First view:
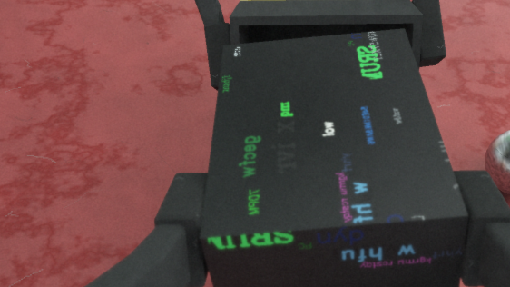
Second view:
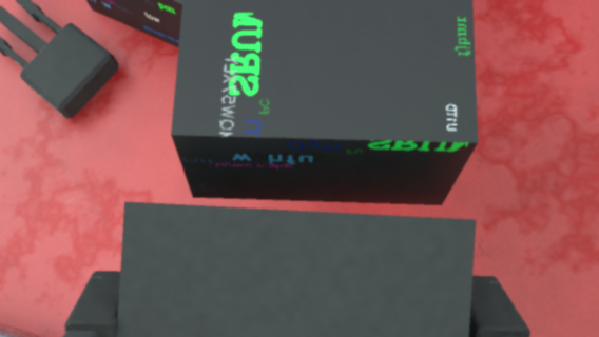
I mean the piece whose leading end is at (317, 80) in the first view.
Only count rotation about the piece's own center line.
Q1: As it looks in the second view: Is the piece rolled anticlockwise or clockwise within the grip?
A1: clockwise
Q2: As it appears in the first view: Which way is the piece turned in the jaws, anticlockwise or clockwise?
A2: anticlockwise
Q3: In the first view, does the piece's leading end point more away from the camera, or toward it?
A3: away
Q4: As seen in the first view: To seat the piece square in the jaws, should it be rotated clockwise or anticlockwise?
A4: clockwise
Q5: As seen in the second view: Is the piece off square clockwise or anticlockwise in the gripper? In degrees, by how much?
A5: clockwise, 4°
